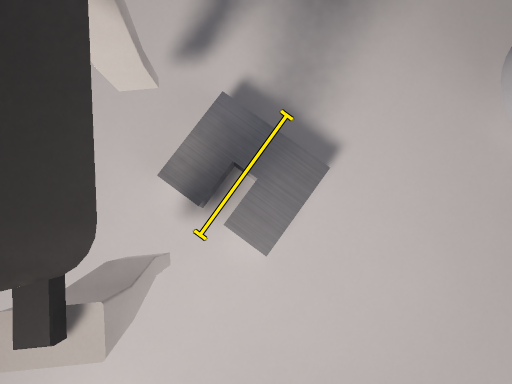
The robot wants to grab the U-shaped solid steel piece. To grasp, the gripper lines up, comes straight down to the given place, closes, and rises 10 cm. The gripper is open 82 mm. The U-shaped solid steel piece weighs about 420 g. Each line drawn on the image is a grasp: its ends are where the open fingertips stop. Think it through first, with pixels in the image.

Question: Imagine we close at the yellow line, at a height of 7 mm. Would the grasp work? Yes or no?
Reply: Open fingertips: [200, 234] and [286, 115]
Way in: clear.
The fingers overlap it by 8 mm from their tips.
Width at the pads: 57 mm
Once gripped, the pads press on it head-on.
Weight: about 420 g
Center of mass: [246, 171], 2 mm horizontally from the middle of where it's gripped
The pads can hold that.
Answer: Yes
